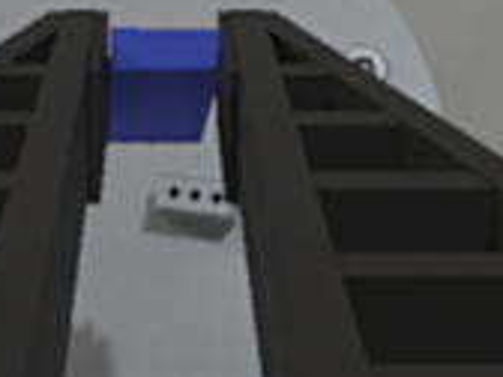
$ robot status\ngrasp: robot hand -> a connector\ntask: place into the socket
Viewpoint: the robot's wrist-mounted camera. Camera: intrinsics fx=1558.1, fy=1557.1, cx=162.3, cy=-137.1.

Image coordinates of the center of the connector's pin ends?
[152, 139]
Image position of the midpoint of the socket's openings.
[195, 195]
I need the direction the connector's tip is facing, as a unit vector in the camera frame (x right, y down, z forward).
[-0.04, 0.38, 0.92]
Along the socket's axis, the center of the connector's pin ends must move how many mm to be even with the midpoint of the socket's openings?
Hard to tell from nearly end-on: about 25 to 44 mm. A side view would settle it.
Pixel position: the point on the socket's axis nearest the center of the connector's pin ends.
[169, 131]
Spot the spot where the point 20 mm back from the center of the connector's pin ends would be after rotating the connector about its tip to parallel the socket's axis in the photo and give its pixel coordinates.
[128, 89]
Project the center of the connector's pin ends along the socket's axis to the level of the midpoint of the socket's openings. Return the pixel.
[181, 202]
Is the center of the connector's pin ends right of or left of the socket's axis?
Left
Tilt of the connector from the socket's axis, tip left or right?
Left
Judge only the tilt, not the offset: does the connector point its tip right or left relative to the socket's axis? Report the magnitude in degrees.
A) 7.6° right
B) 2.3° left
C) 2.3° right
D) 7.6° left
D
